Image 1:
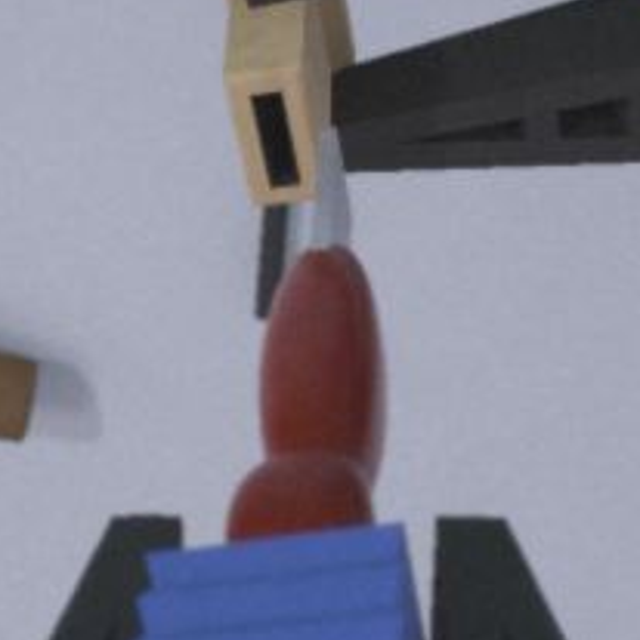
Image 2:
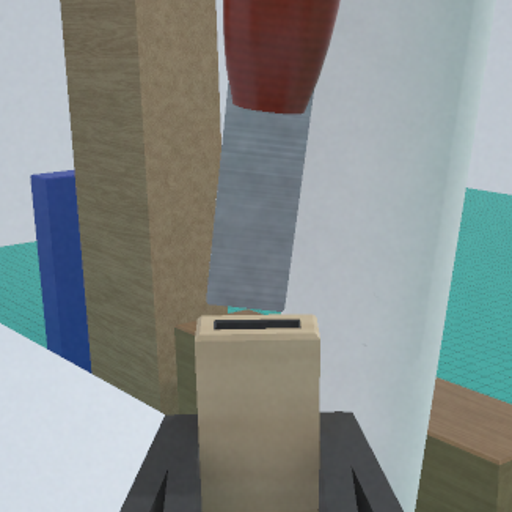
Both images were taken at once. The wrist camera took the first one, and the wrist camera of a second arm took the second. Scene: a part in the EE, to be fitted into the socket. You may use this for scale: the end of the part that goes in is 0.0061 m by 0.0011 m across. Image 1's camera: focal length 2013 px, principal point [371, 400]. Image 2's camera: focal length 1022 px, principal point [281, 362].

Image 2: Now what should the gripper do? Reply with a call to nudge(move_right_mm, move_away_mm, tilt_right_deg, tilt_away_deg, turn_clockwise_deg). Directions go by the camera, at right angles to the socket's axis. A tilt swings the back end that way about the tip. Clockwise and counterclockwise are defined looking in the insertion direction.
nudge(0.9, 3.8, -8, 1, 0)
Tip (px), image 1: [336, 170]
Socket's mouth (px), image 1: [276, 140]
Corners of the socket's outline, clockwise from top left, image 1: [252, 97], [280, 93], [299, 183], [272, 187]
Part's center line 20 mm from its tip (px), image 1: [327, 325]
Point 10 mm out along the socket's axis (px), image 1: [270, 228]
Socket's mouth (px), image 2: [257, 324]
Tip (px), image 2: [245, 305]
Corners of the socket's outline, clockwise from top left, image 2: [215, 320], [298, 319], [299, 327], [215, 329]
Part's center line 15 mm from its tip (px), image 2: [268, 110]
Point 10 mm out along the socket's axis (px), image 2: [255, 204]
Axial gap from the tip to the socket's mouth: 3 mm
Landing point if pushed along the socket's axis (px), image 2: [245, 341]
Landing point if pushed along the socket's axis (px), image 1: [336, 145]
